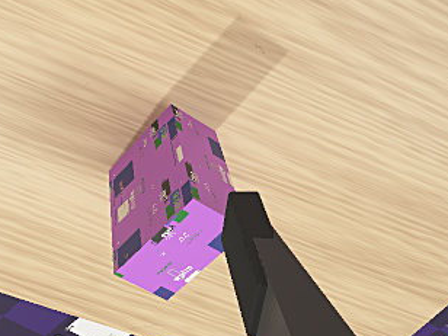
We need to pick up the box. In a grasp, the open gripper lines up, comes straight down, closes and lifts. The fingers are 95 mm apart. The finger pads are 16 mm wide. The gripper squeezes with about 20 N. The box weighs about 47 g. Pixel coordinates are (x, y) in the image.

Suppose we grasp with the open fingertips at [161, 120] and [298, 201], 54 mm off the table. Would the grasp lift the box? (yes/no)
no
